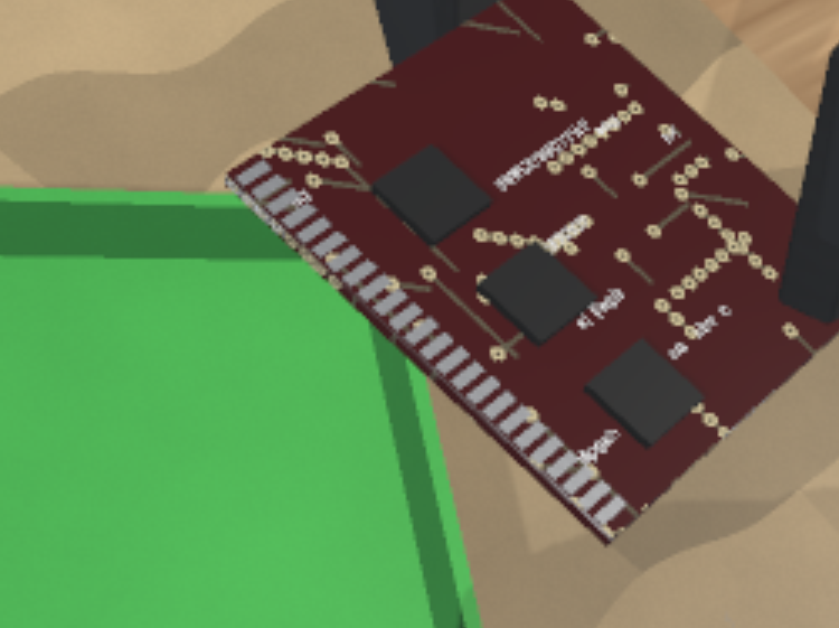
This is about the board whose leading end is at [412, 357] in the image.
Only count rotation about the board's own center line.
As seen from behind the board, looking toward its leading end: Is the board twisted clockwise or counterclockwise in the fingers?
counterclockwise
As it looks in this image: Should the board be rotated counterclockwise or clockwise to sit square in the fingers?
counterclockwise
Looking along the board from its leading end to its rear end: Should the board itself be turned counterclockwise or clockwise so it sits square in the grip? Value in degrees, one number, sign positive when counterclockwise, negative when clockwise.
20
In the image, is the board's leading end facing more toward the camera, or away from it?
toward
